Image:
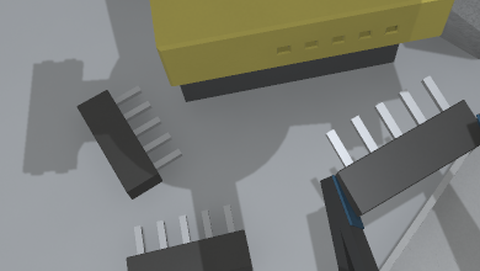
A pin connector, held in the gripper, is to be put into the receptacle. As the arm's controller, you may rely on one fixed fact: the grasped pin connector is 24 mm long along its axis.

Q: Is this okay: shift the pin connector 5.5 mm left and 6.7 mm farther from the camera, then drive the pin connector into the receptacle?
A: No. That move goes the wrong way. Swing the pin connector's rear end 15° left and 15° closer to the camera, pivoting on its leading end. Move the pin connector 5.5 mm left and 6.7 mm closer to the camera. Then push it straight in.

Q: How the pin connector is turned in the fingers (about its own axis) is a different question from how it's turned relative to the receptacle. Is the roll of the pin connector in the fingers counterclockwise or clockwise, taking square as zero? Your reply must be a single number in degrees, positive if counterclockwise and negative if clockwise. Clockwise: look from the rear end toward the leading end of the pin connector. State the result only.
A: -19

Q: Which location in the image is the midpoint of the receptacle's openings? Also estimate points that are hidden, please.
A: (338, 40)

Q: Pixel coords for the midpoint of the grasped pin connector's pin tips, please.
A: (378, 104)

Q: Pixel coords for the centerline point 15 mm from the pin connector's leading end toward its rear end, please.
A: (406, 150)

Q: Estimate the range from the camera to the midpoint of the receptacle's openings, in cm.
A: 18.4 cm

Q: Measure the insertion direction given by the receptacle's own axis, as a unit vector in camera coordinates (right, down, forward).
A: [-0.21, -0.87, 0.44]

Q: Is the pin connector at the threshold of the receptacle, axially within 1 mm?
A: No

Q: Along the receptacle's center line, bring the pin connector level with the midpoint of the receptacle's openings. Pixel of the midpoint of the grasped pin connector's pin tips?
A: (359, 45)

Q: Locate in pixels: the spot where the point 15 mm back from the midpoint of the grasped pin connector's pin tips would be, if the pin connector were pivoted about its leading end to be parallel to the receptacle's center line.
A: (393, 153)
